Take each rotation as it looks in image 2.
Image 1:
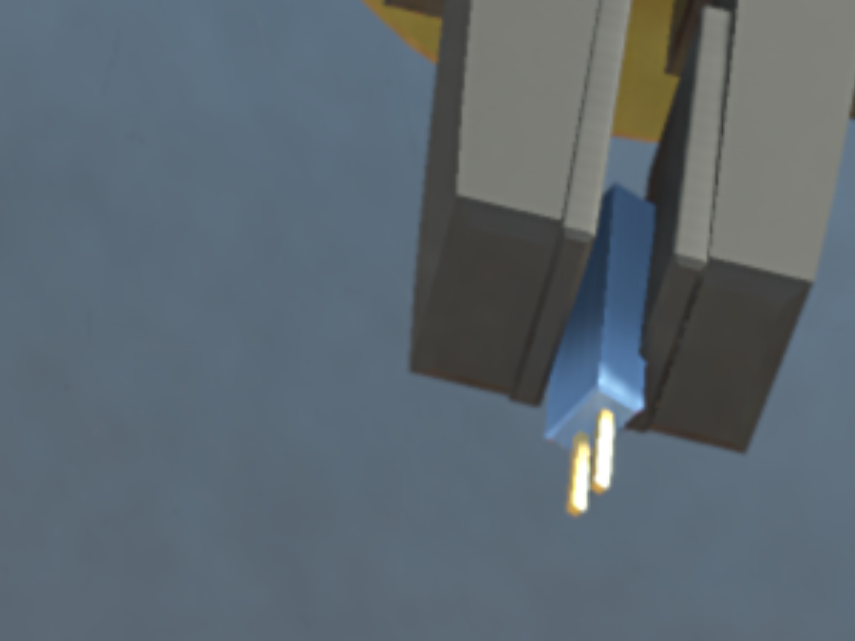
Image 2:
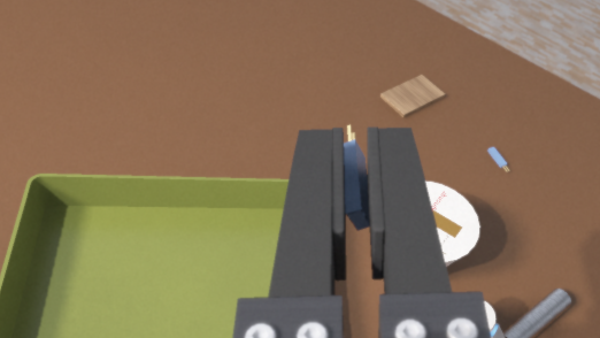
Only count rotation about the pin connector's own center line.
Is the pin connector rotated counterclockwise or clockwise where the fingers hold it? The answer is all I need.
counterclockwise
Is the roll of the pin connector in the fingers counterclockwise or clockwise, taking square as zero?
counterclockwise
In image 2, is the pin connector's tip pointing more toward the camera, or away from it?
away
